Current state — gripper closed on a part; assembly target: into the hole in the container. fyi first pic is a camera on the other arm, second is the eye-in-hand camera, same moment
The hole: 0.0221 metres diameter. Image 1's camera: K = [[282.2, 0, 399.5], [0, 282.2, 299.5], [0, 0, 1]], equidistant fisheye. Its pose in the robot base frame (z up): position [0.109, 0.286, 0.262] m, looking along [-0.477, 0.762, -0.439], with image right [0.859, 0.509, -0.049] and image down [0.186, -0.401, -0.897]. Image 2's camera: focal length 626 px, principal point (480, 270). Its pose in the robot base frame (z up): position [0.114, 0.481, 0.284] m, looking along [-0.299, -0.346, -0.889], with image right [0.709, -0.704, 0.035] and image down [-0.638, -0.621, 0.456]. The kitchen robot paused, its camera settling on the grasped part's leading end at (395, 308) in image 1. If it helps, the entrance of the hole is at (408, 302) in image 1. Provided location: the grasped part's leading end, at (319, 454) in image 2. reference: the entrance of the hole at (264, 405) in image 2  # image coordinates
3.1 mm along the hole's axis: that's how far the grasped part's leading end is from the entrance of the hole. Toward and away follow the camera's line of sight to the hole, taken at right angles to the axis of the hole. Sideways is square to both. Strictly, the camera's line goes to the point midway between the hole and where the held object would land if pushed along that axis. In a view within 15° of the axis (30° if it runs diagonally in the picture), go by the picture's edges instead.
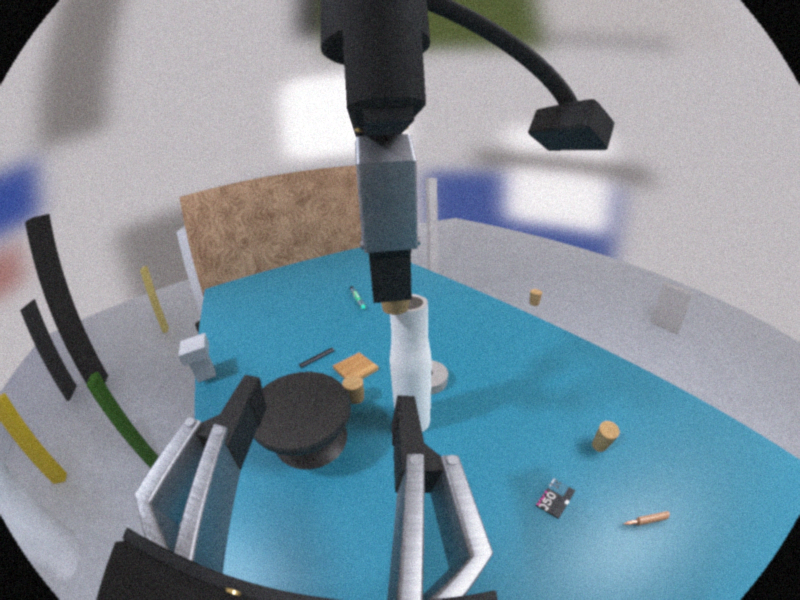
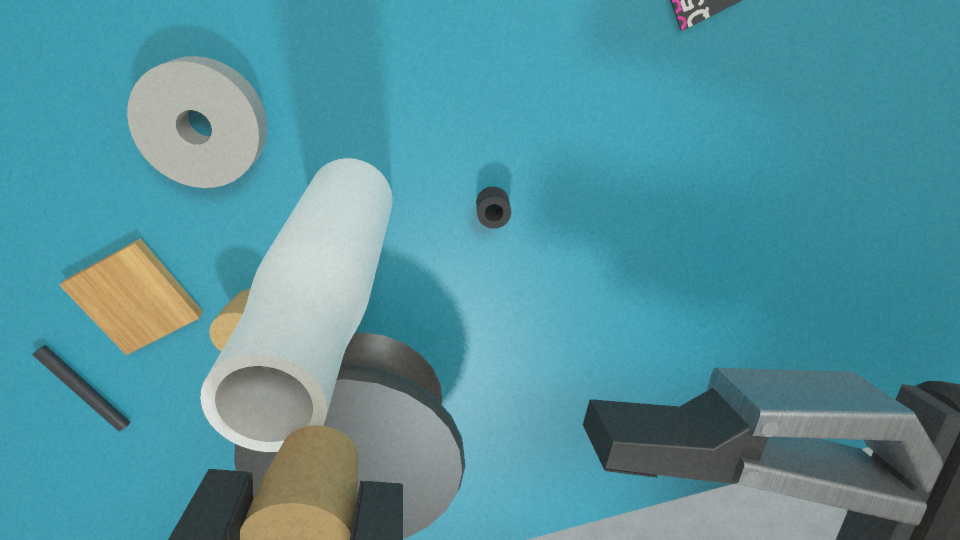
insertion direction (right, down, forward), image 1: [0.05, 0.90, 0.44]
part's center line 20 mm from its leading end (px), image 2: (301, 524)
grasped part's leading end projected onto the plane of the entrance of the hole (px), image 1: (395, 312)
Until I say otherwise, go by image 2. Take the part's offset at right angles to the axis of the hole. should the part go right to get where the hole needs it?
no
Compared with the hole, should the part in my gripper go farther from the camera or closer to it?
It should go closer to the camera.
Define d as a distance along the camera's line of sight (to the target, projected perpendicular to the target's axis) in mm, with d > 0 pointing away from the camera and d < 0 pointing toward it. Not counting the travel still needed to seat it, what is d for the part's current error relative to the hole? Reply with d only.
7.2
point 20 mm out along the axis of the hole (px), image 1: (407, 277)
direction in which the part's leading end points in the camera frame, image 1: [0.05, 0.89, 0.44]
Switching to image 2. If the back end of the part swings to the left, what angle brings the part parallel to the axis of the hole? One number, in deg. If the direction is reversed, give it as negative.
0
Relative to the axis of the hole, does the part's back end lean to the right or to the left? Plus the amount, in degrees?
0 degrees
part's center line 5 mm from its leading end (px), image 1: (395, 302)
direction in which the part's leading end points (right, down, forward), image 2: [-0.04, -0.46, 0.89]
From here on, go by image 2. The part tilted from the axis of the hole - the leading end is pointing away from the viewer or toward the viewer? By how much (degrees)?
0 degrees
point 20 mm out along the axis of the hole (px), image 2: (237, 469)
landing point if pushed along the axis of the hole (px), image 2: (322, 445)
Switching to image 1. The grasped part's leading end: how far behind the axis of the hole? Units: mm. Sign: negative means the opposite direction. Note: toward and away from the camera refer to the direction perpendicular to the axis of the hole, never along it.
-14.3
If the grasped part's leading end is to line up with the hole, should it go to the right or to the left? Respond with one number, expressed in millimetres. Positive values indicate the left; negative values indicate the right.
-9.4
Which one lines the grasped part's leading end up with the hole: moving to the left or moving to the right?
right
